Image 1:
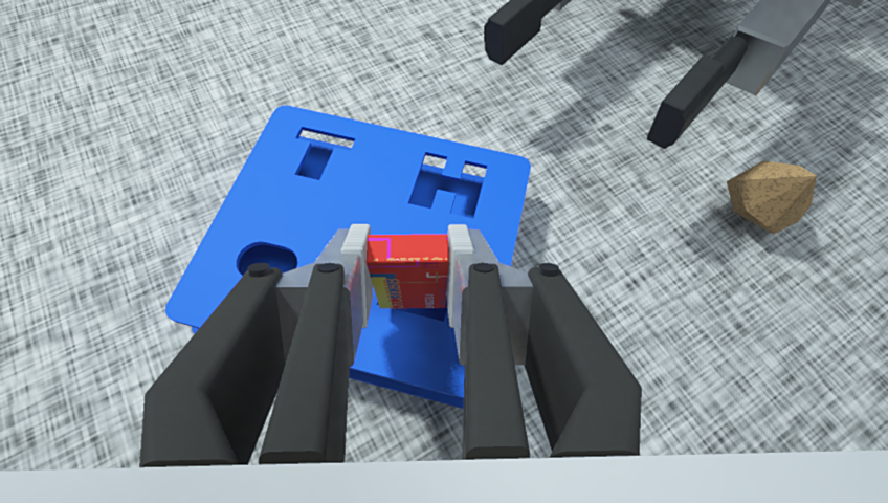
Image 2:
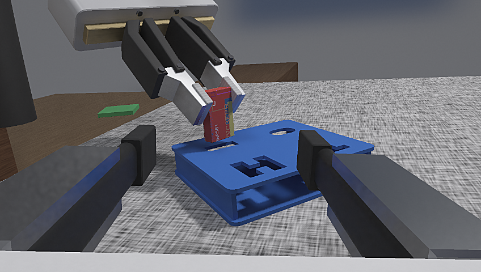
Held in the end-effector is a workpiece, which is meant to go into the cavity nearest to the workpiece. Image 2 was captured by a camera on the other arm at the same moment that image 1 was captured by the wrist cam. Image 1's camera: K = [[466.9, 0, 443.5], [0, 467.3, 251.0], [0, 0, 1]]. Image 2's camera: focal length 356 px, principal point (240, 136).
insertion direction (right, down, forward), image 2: [0.07, 0.95, 0.29]
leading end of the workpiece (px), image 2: (219, 138)
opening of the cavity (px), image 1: (414, 299)
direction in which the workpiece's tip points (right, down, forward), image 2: [0.07, 0.96, 0.28]
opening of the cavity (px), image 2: (221, 145)

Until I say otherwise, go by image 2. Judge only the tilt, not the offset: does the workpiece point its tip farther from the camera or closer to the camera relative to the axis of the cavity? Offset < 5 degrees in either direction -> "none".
none
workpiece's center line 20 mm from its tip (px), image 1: (410, 273)
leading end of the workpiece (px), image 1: (412, 296)
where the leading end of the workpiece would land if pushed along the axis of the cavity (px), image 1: (413, 302)

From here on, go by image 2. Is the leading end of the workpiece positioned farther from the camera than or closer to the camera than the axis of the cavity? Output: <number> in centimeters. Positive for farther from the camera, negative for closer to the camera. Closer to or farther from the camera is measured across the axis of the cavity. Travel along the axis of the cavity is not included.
0.12

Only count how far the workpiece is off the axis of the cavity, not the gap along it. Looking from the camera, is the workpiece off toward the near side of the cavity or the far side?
Far side
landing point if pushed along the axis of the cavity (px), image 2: (220, 145)

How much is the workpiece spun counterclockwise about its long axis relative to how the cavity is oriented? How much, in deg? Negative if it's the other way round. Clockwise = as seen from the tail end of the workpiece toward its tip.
15.6
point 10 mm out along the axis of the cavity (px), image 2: (220, 133)
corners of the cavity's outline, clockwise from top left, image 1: (385, 277), (451, 293), (443, 321), (376, 304)

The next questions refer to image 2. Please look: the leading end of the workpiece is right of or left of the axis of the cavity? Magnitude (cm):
0.07 cm left
